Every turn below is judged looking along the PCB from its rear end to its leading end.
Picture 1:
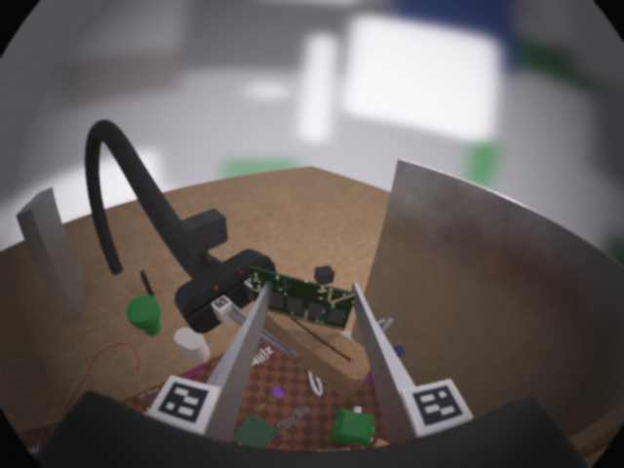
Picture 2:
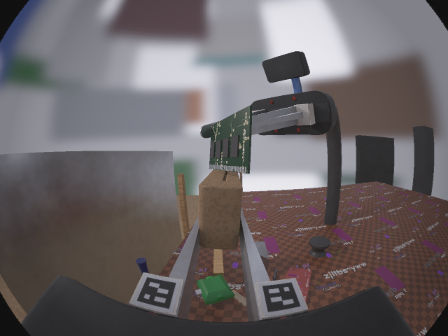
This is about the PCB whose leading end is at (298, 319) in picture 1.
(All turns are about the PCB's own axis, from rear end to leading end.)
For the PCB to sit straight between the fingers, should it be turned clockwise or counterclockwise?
Counterclockwise

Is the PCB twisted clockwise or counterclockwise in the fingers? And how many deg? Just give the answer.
14° clockwise
